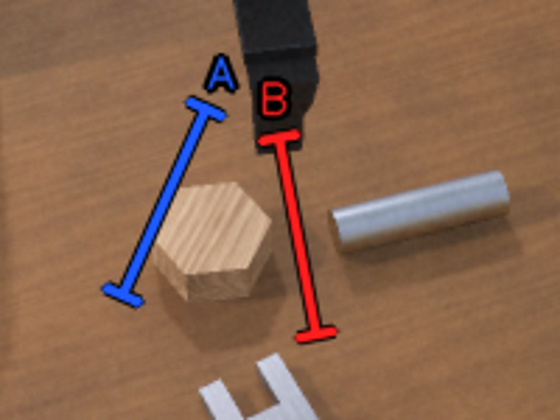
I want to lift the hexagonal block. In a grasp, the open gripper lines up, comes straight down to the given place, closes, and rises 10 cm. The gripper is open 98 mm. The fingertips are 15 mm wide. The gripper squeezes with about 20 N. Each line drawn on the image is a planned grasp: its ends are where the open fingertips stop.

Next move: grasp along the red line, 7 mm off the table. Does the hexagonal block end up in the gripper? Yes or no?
No
